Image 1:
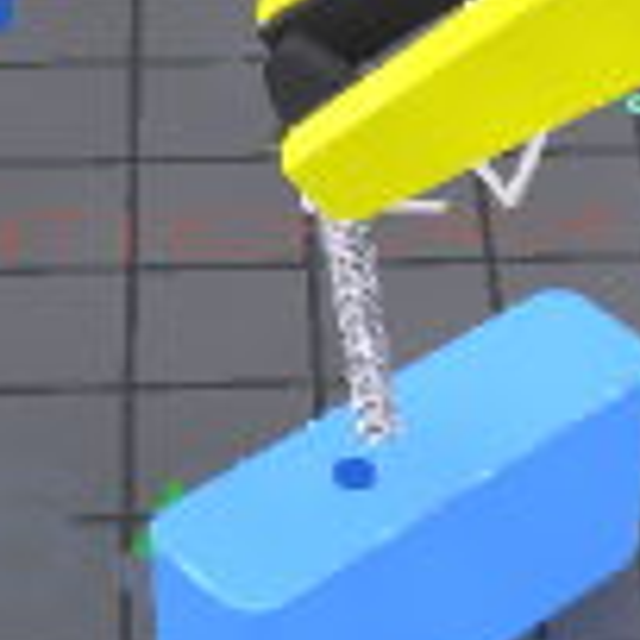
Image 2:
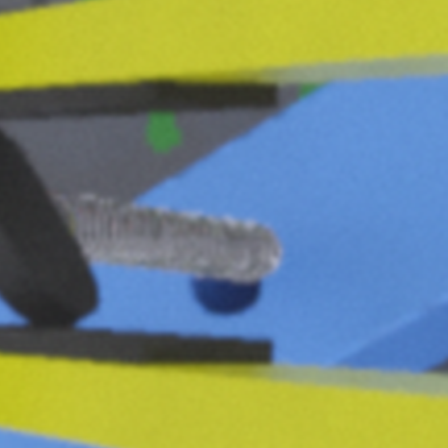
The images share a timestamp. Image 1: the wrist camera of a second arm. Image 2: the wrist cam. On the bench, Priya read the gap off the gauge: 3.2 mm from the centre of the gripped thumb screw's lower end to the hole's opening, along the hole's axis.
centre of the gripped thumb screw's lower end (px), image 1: (378, 430)
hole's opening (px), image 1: (356, 472)
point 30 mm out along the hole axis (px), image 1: (358, 211)
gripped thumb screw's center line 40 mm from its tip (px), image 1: (322, 81)
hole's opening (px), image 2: (225, 283)
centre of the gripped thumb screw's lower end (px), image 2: (252, 252)
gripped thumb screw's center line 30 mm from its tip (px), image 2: (59, 225)
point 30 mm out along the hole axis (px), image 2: (102, 247)
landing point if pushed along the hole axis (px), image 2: (264, 256)
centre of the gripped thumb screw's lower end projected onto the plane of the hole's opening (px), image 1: (378, 456)

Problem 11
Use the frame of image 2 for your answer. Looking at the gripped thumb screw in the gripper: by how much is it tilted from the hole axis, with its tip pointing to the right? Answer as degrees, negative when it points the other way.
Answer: 8

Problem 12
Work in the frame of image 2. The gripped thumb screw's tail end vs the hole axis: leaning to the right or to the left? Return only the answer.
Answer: left

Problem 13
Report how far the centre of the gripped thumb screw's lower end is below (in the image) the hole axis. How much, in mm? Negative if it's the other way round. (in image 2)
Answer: -2
